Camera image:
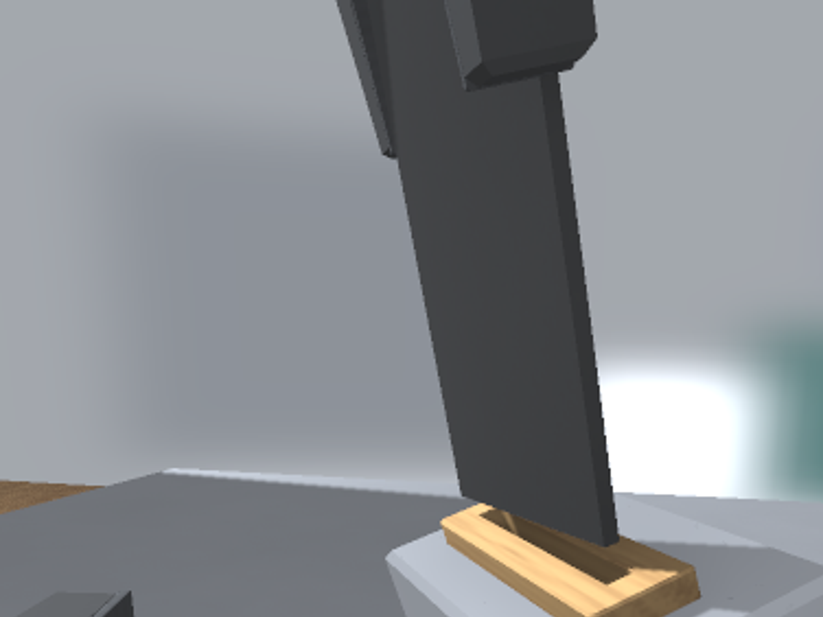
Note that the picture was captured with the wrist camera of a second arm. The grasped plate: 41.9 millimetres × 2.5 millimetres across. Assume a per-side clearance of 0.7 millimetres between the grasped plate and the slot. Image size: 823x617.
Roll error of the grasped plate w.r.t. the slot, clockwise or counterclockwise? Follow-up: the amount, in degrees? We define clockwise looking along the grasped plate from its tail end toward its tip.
6° counterclockwise

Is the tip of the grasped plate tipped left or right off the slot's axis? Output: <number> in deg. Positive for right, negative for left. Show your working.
Tip at (529, 516)
50 mm back along its center line: (471, 165)
If it were straight, that would be at (430, 173)
The difference has a component of 42.4 px right
At about 7.54 px/mm, that's 42.4 / 7.54 = 5.6 mm
Its tail end leans asin(5.6 / 50) = 6° that way, so its tip points left
Final answer: -6

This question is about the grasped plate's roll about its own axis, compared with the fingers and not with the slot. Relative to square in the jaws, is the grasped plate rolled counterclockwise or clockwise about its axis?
counterclockwise

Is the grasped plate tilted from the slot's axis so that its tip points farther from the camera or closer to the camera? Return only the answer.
closer

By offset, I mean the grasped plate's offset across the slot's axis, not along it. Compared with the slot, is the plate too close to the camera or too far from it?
Too far

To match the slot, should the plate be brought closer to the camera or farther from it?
Closer

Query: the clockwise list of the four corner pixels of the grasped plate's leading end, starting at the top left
(461, 496), (474, 492), (619, 542), (604, 548)

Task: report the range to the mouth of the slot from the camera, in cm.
12.5 cm

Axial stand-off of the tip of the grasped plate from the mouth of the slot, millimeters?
2.8 mm

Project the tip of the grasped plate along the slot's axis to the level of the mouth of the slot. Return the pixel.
(534, 532)
